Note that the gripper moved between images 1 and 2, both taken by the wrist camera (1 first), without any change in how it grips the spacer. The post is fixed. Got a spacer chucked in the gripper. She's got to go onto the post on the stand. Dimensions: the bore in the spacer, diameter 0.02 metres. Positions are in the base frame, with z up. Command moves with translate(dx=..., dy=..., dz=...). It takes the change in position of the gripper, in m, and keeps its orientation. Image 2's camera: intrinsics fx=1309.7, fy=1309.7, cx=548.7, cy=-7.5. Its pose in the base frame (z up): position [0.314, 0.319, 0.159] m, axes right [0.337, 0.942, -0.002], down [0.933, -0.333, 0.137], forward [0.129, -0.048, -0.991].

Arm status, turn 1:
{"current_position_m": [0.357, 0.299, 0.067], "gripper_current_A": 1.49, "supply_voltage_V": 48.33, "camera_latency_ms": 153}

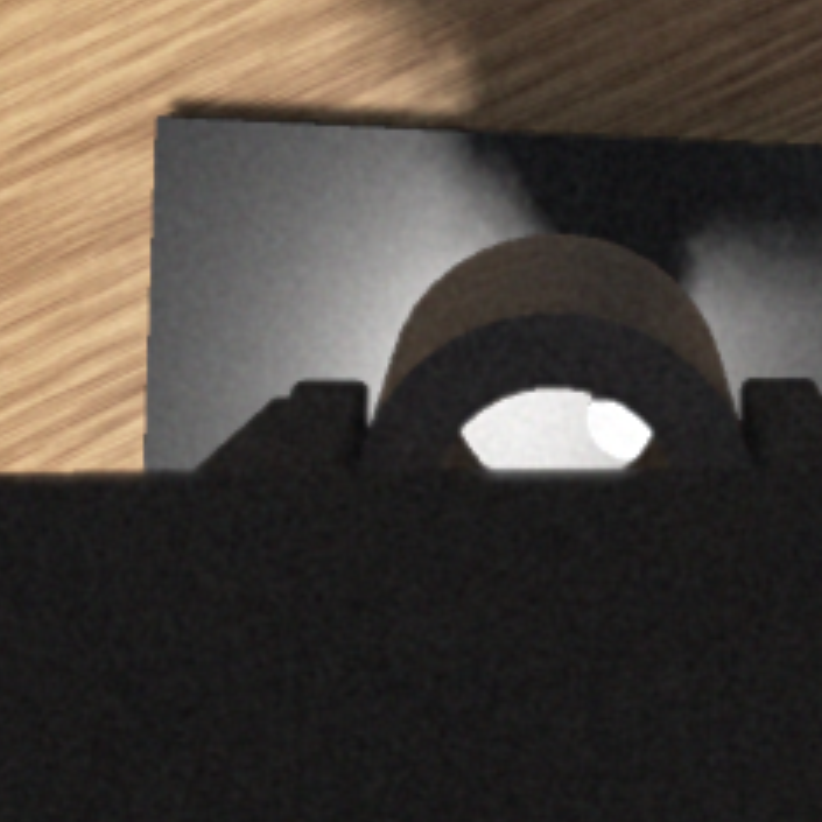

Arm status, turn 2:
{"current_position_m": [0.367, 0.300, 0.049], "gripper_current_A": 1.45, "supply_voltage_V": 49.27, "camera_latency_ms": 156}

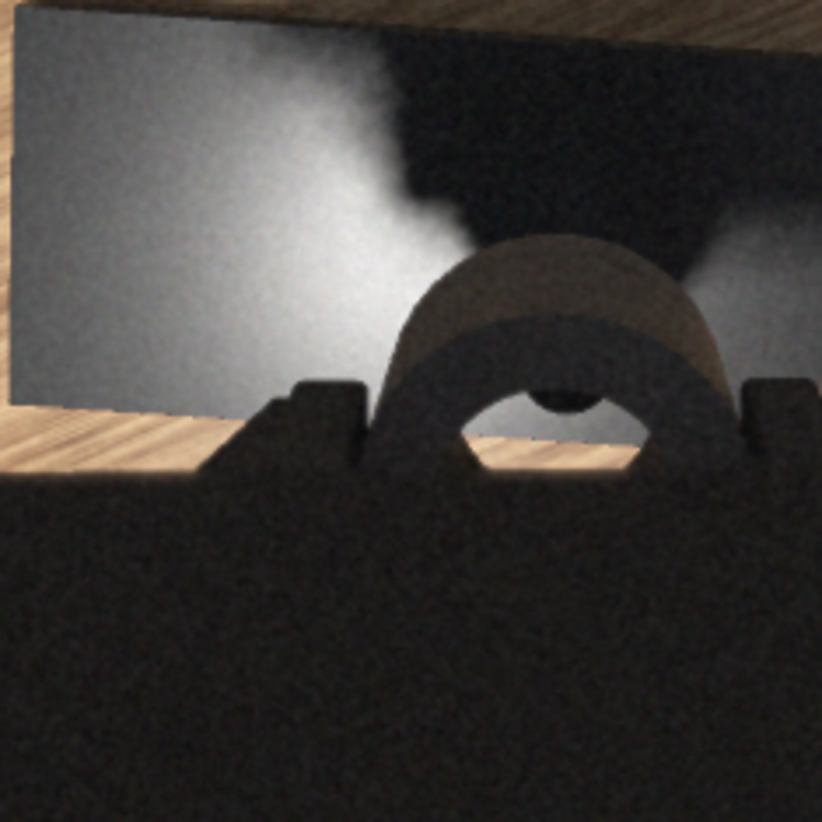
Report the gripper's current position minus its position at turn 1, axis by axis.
[0.010, 0.001, -0.018]

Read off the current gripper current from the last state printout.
1.45 A

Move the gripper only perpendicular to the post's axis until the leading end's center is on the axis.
translate(dx=0.000, dy=0.001, dz=0.000)
